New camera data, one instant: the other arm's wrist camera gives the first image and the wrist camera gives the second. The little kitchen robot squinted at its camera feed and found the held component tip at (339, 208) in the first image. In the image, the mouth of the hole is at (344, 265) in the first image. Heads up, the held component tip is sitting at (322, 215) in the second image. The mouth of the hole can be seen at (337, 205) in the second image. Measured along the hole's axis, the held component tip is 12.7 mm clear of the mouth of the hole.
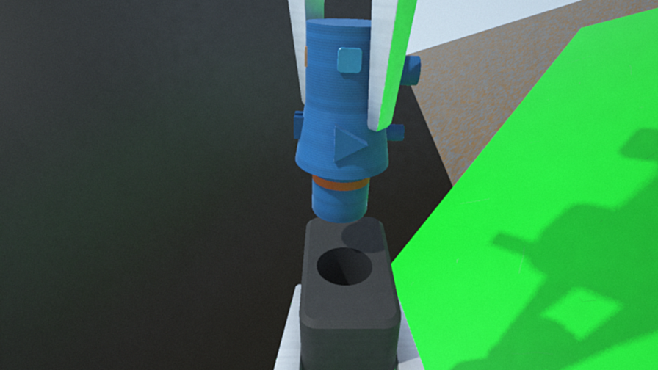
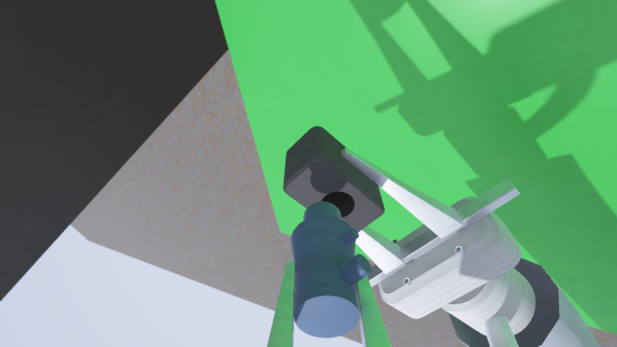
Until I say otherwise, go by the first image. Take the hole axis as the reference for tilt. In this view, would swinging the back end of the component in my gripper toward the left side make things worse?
No
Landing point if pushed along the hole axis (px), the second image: (321, 196)
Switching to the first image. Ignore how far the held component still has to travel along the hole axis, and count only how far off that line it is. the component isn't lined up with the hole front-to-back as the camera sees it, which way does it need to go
forward, toward the camera
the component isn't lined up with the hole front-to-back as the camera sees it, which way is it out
back, away from the camera
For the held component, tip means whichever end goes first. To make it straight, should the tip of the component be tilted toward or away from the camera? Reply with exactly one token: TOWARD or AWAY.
AWAY
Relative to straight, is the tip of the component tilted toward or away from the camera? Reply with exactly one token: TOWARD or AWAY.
TOWARD
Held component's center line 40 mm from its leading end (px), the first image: (347, 59)
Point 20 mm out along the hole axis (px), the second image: (341, 237)
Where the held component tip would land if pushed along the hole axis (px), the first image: (338, 244)
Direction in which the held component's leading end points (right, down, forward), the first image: [-0.03, 0.88, 0.46]
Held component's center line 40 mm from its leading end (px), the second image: (325, 296)
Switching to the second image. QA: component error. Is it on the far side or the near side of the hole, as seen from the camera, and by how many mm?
Near side, 5.7 mm
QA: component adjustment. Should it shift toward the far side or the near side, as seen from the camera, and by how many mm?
Far side, 5.7 mm
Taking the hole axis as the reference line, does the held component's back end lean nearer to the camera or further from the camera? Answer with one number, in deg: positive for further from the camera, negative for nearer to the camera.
-3
